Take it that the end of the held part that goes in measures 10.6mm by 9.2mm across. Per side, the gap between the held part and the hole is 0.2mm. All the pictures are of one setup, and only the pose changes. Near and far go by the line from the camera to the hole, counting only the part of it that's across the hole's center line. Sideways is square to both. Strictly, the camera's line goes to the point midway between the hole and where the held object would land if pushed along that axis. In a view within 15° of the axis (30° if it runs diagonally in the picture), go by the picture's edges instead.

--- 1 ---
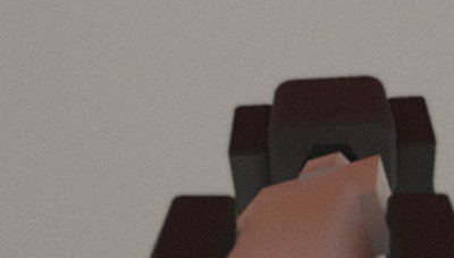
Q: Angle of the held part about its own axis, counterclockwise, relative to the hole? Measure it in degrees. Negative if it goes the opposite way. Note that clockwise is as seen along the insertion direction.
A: 15

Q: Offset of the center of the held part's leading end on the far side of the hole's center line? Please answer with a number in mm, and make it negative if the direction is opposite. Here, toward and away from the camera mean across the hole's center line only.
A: 0

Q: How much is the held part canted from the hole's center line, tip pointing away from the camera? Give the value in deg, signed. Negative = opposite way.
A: 22

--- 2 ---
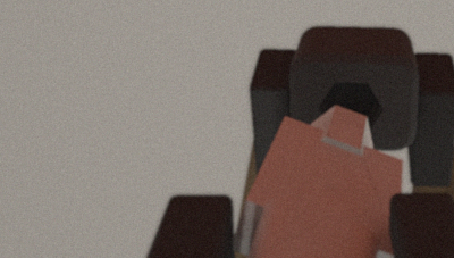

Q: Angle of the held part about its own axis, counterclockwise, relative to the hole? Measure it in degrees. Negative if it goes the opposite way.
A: -18

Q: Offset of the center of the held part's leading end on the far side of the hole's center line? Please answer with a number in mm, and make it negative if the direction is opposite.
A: 2

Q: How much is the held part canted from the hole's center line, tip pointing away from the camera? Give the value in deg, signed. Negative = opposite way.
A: -1

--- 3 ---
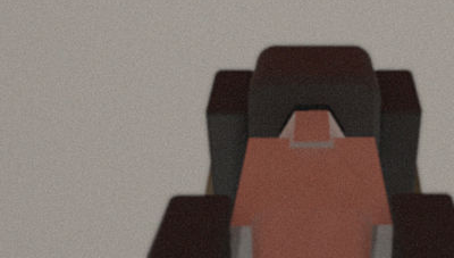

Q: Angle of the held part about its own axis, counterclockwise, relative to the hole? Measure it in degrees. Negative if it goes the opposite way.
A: 0

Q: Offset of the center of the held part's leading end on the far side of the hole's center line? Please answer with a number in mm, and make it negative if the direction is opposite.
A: 0

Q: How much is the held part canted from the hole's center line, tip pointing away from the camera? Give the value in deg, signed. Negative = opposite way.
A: 0

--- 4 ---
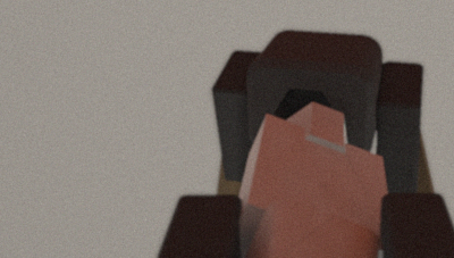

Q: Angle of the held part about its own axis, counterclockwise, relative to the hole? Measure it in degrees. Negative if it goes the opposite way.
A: -22

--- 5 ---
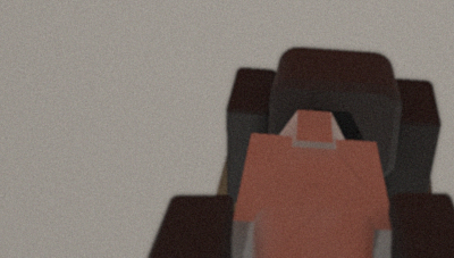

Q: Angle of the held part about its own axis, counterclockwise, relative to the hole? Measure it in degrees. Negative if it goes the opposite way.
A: -1

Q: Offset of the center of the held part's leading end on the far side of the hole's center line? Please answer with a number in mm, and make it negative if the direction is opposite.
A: -1

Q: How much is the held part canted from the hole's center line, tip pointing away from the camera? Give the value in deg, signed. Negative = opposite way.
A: 1

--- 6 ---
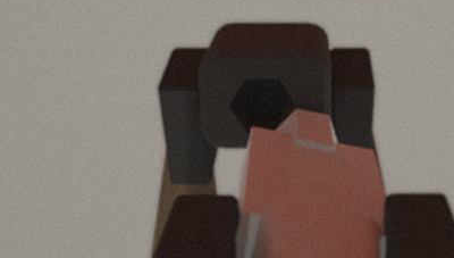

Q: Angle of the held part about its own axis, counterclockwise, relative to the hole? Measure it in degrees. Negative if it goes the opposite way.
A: -14

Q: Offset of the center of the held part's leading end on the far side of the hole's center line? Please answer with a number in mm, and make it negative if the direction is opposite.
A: 3

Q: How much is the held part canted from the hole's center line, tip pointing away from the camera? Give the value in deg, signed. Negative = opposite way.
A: 0

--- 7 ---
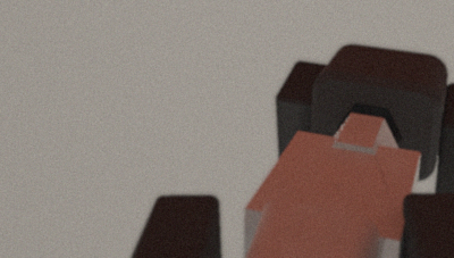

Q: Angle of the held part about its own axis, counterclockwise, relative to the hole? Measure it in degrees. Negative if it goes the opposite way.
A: 0

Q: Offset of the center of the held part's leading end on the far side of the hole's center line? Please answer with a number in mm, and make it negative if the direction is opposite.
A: 0

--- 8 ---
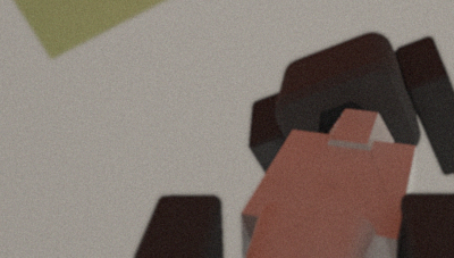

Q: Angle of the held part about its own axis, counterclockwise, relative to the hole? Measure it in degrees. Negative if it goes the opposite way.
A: -23

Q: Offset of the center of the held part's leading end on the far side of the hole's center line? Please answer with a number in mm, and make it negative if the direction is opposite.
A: -1

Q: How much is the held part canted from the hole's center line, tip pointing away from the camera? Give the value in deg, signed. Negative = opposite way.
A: 1
